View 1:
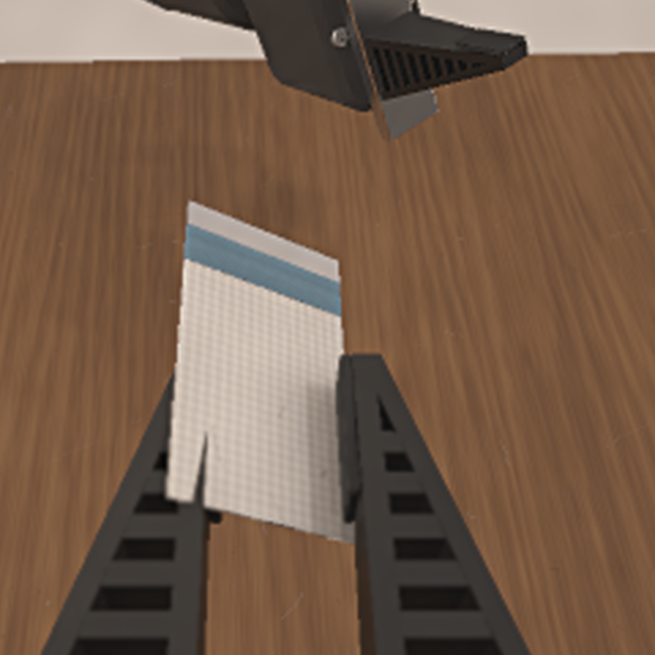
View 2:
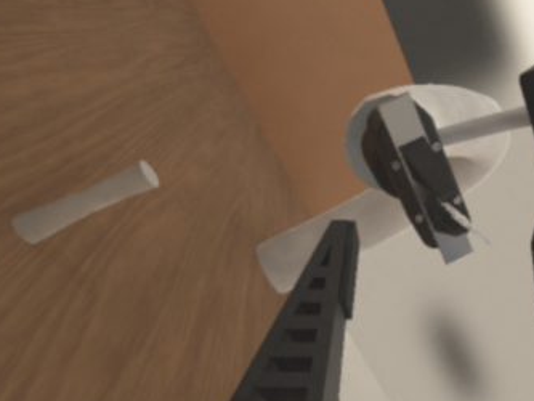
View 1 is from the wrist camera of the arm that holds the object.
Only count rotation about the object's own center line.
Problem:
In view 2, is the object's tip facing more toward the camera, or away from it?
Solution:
Toward
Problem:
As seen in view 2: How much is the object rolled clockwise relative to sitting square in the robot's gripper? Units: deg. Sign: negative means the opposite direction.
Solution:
-28
